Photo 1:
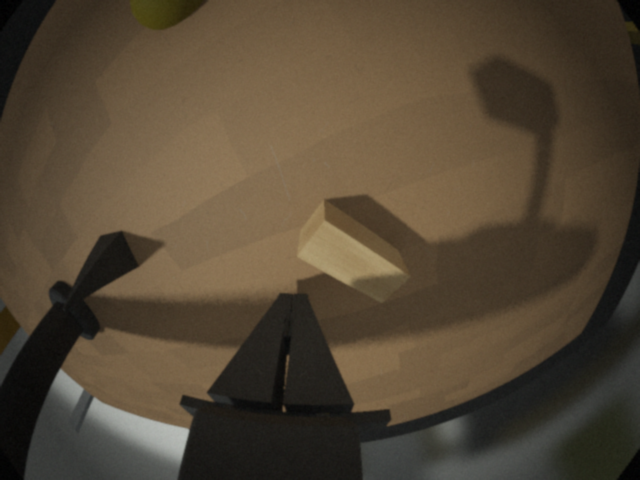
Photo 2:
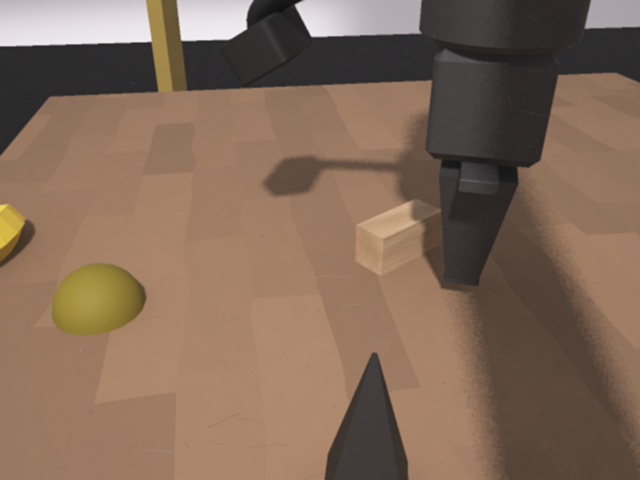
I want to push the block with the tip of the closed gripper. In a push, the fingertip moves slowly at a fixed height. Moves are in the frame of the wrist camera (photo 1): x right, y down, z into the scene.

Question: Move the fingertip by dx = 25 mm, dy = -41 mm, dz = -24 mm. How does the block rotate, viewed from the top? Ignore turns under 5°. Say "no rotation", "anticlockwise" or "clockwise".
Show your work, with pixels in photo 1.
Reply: The push goes from (294, 304) to (338, 236).
In photo 1, it goes mostly up.
The center of mass is at (354, 252).
The push's line passes left of the center of mass.
Pushing up, left of the center of mass, turns it clockwise.
Answer: clockwise
